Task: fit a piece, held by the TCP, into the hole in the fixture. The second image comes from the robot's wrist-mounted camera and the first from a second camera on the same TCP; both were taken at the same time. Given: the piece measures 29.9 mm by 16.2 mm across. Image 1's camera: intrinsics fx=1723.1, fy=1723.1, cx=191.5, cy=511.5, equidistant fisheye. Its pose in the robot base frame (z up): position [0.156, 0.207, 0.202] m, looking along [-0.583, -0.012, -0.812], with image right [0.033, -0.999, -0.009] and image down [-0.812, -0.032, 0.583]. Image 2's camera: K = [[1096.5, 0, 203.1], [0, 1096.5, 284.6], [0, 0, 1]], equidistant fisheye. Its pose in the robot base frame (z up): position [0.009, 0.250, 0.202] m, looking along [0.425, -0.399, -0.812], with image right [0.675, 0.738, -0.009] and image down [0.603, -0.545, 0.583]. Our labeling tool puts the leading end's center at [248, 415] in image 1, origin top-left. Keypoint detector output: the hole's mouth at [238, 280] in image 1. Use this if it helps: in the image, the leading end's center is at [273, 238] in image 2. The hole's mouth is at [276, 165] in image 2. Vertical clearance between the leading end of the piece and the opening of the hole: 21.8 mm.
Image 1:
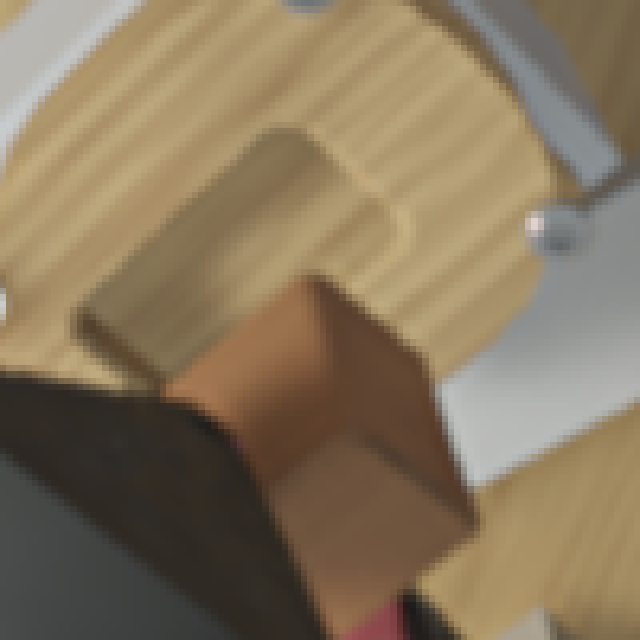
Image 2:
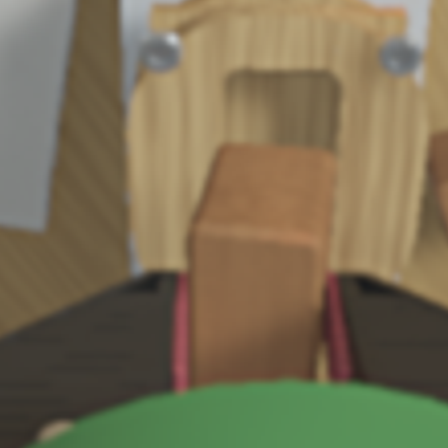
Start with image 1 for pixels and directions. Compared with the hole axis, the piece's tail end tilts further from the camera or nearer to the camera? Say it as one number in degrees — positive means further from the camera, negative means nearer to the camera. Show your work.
Leading end at [248, 415]
10 mm back along its center line: [264, 491]
If it were straight, that would be at [250, 481]
The difference has a component of 12.0 px further from the camera
At about 9.99 px/mm, that's 12.0 / 9.99 = 1.2 mm
Its tail end leans asin(1.2 / 10) = 7° that way, so its leading end points nearer to the camera
=> 7
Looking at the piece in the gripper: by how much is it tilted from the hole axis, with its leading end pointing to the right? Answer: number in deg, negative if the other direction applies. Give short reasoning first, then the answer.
Leading end at [248, 415]
10 mm back along its center line: [264, 491]
If it were straight, that would be at [250, 481]
The difference has a component of 13.3 px to the right
At about 12.16 px/mm, that's 13.3 / 12.16 = 1.1 mm
Its tail end leans asin(1.1 / 10) = 6° that way, so its leading end points to the left
=> -6
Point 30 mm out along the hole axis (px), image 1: [243, 452]
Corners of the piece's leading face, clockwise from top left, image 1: [78, 470], [309, 269], [421, 360], [193, 545]
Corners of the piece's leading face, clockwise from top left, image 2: [222, 143], [331, 153], [318, 324], [220, 313]
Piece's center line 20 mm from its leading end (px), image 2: [253, 325]
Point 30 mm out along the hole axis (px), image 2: [287, 277]
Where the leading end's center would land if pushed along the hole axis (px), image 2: [266, 160]
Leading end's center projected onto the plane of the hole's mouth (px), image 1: [244, 295]
